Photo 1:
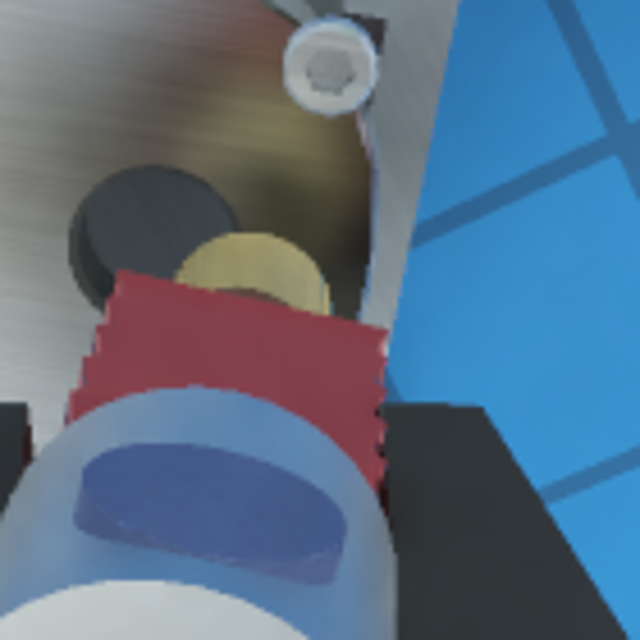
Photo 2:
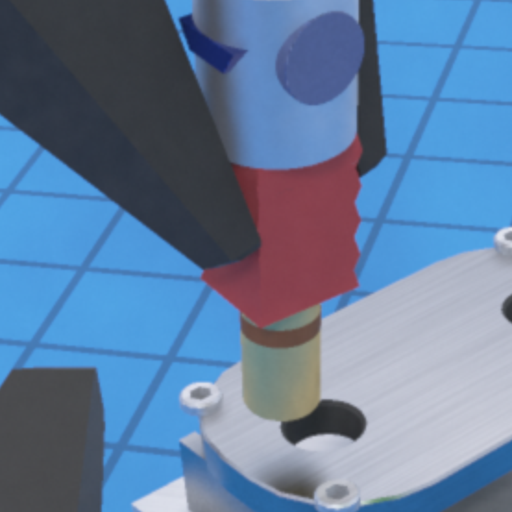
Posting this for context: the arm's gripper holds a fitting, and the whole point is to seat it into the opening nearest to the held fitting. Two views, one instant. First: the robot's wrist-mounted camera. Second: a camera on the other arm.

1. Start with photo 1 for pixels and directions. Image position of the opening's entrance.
[155, 250]
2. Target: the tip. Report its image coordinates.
[249, 309]
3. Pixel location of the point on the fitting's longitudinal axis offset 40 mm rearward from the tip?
[199, 555]
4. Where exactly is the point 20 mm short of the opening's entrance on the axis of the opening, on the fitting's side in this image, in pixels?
[126, 364]
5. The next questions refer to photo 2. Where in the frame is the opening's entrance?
[323, 424]
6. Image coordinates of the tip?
[281, 398]
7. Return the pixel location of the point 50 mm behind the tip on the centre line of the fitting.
[276, 71]
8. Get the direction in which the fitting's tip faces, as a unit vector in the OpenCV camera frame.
[0.01, 0.76, 0.65]
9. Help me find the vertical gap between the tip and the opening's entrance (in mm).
8.4 mm
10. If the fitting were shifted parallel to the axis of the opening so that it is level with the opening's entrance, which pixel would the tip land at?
[285, 446]
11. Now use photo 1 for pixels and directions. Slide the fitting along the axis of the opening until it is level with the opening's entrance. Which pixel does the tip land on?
[255, 264]
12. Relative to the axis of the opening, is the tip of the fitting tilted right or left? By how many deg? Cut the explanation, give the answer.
Right, 1°
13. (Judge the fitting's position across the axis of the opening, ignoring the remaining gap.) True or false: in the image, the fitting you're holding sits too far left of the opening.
False
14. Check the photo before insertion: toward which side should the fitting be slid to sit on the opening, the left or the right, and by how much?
The left, 7.0 mm
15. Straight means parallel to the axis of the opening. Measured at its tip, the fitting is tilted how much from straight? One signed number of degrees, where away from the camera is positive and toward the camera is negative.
+4°
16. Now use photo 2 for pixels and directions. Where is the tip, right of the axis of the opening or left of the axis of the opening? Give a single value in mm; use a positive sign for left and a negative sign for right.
5.6
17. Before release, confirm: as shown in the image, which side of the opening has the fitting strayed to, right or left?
Left
